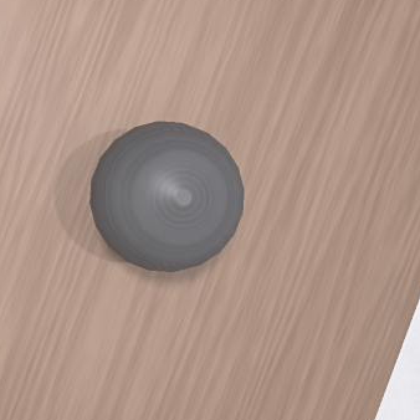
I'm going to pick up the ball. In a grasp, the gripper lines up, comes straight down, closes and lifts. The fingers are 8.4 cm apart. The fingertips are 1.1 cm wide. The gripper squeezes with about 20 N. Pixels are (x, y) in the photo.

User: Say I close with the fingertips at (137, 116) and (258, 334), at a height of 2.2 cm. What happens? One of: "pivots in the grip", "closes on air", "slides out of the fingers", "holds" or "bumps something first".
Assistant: holds
